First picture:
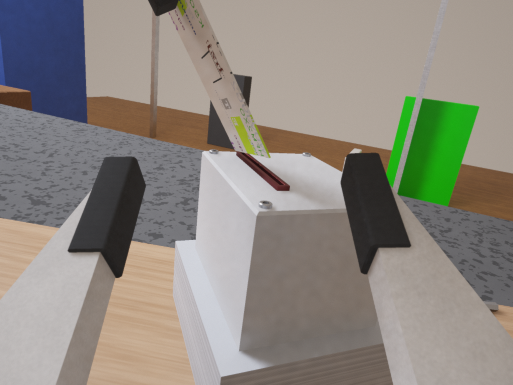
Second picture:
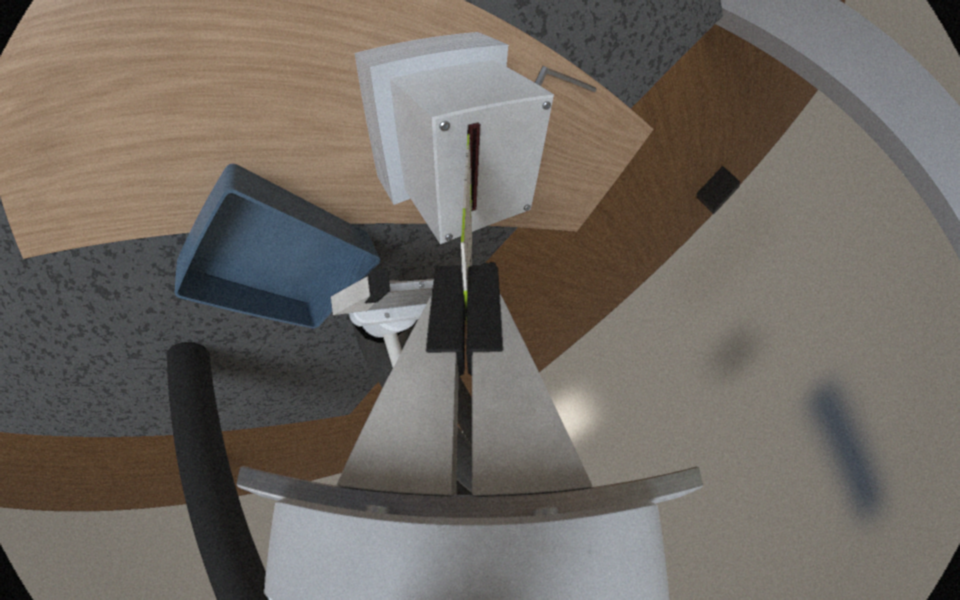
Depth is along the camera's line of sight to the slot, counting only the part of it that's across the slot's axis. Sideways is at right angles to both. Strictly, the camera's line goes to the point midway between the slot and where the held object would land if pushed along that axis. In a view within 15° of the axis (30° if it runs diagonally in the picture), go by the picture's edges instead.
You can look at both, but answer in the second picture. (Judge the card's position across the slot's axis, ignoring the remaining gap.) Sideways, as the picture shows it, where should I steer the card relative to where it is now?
Further right
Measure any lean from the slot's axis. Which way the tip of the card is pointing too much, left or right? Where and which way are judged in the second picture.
It points too much to the right.
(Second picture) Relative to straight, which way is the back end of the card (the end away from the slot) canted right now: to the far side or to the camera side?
Camera side
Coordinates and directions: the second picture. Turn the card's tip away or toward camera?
toward
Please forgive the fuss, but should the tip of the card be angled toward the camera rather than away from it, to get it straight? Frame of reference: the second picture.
Yes
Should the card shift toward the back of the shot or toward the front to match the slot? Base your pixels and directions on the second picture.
Toward the back
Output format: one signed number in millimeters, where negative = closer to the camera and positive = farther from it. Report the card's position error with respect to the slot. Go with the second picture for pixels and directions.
-2.9
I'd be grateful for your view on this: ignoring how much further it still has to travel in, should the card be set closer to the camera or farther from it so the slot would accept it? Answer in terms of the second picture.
farther
